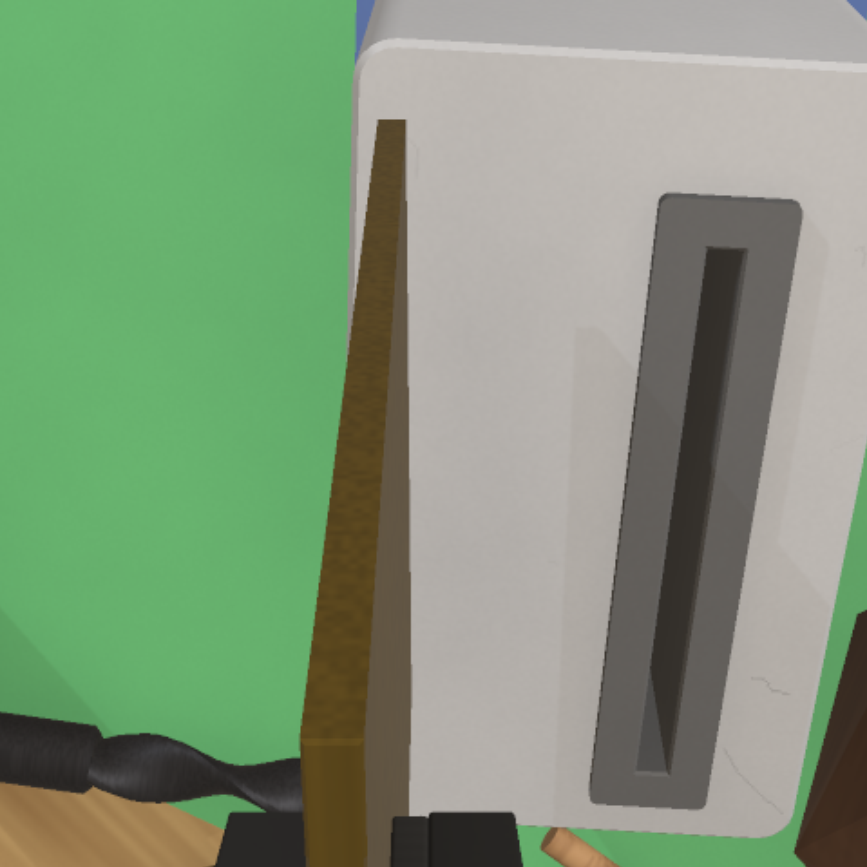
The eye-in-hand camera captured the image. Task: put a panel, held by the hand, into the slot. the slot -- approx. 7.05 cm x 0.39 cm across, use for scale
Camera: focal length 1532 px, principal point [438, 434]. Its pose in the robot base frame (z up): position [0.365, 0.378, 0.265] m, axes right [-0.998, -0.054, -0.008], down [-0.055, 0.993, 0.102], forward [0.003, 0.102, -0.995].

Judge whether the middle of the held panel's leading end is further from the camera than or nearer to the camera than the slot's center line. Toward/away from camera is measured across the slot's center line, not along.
Nearer
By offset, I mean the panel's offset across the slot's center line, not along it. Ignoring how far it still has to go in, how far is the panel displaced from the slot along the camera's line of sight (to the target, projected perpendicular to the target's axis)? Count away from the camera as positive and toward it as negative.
-20 mm
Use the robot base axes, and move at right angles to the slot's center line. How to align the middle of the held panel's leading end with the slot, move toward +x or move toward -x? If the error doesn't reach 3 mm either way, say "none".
-x
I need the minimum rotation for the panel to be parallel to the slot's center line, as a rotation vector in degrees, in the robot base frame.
[0, 1, -1]
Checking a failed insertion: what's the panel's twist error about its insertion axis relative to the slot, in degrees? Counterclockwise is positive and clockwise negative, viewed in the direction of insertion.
3°
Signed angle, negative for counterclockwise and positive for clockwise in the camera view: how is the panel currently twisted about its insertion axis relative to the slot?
-3°
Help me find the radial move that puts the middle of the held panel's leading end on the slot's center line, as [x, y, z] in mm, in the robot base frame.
[-33.9, 14.0, -5.5]
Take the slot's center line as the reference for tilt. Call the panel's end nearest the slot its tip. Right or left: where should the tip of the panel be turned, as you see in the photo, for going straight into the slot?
right
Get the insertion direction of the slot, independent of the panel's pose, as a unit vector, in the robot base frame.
[0.00, -0.37, -0.93]
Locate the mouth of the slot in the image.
[685, 535]
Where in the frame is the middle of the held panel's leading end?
[396, 434]
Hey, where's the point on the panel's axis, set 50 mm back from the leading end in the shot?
[381, 726]
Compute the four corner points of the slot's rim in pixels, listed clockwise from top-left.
[707, 249], [744, 251], [667, 774], [636, 772]
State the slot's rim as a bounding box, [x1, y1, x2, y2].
[636, 249, 744, 774]
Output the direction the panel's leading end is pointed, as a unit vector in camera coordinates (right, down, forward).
[0.00, -0.46, 0.89]
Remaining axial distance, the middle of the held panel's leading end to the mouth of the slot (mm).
7 mm
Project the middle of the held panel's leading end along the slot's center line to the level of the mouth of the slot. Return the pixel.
[399, 404]
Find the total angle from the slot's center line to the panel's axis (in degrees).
2°
